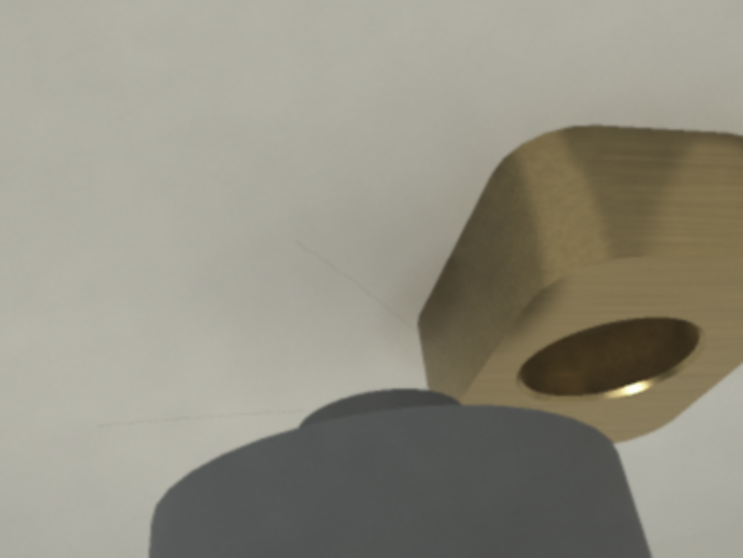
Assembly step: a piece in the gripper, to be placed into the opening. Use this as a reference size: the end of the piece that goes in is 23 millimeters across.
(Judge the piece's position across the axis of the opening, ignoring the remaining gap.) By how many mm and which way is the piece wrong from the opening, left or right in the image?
30.6 mm left
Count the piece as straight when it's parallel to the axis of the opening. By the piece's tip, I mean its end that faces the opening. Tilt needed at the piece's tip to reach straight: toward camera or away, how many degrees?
Toward, 2°
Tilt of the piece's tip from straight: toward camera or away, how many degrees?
Away, 2°
